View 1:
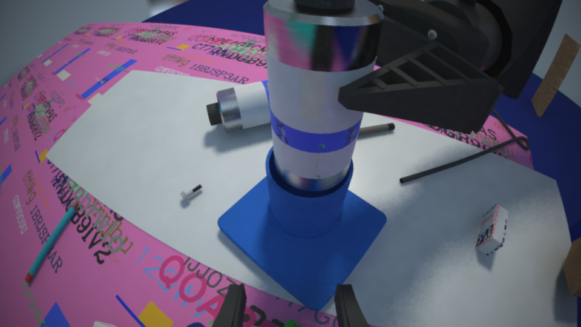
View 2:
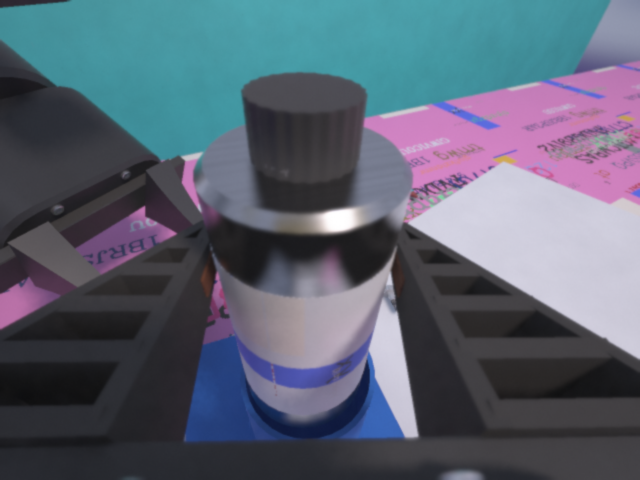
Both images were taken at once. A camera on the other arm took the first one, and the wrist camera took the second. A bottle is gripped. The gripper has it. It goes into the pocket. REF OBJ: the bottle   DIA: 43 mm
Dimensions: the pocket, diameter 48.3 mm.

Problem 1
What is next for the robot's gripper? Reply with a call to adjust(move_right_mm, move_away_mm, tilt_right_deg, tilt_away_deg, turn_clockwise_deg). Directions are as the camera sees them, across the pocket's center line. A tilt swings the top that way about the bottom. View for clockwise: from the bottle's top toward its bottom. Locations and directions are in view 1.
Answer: adjust(-1.2, 0.9, 0, 0, 0)
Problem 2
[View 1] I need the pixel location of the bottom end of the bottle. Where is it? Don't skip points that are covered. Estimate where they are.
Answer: (311, 161)
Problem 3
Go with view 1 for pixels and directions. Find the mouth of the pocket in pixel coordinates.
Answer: (309, 162)
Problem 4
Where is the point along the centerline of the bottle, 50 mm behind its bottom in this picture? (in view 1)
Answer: (318, 89)
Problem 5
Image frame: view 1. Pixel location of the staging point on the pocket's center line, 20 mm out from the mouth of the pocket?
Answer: (311, 138)
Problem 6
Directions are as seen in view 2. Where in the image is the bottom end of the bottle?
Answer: (304, 367)
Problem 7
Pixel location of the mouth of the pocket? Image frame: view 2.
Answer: (308, 369)
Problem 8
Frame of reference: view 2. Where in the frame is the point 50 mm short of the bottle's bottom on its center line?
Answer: (304, 284)
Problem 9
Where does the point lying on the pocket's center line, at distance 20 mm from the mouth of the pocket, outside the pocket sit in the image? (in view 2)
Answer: (308, 342)
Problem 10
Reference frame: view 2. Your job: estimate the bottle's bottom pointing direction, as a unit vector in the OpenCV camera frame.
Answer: [-0.03, 0.74, 0.67]
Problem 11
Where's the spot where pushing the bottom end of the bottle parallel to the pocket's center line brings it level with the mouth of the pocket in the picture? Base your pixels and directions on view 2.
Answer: (304, 370)
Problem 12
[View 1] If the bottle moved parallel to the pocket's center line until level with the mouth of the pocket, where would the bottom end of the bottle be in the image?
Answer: (311, 163)
